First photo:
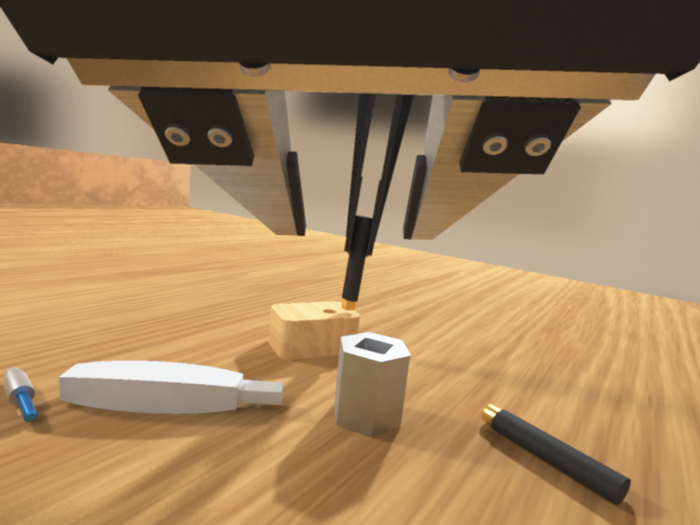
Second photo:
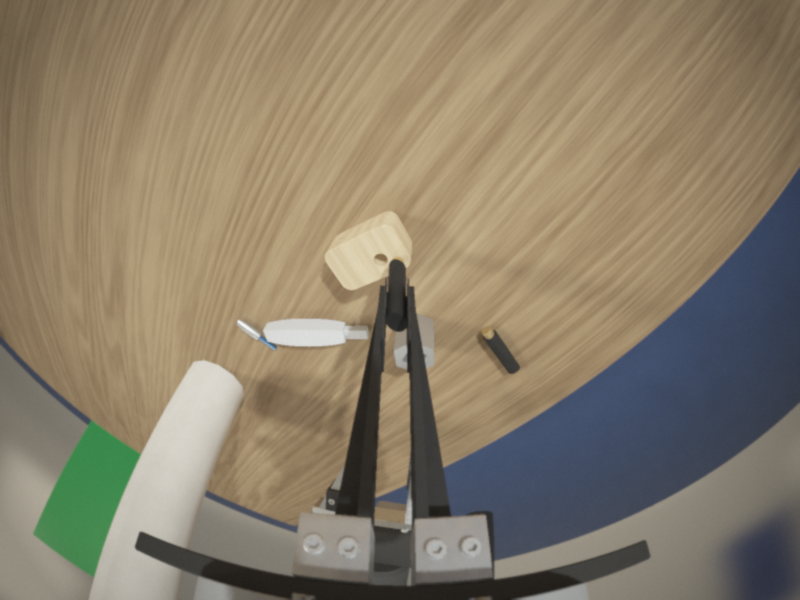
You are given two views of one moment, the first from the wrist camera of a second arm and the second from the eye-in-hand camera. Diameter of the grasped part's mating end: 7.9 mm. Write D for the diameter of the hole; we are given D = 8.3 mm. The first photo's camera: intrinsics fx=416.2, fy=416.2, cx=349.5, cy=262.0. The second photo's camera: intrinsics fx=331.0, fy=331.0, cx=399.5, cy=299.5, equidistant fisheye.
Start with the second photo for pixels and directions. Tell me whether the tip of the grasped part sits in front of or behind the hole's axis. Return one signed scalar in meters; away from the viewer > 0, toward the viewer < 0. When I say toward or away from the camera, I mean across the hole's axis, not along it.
-0.002
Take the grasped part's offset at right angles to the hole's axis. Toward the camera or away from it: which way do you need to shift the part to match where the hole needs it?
Away
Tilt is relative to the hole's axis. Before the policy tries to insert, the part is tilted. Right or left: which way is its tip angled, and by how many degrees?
Left, 4 degrees
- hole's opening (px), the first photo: (330, 311)
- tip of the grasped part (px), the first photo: (347, 308)
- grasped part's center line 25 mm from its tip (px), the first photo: (355, 265)
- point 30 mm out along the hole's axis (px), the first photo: (335, 259)
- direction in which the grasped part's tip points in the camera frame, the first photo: [-0.17, 0.97, 0.18]
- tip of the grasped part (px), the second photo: (397, 262)
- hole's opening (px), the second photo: (380, 259)
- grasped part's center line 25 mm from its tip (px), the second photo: (397, 287)
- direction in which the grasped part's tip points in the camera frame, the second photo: [0.00, -0.59, 0.81]
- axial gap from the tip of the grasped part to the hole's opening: 0.003 m
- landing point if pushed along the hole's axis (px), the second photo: (398, 260)
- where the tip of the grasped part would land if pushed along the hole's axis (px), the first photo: (347, 313)
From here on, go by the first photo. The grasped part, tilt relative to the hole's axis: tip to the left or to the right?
left
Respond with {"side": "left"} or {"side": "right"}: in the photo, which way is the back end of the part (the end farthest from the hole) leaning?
{"side": "right"}
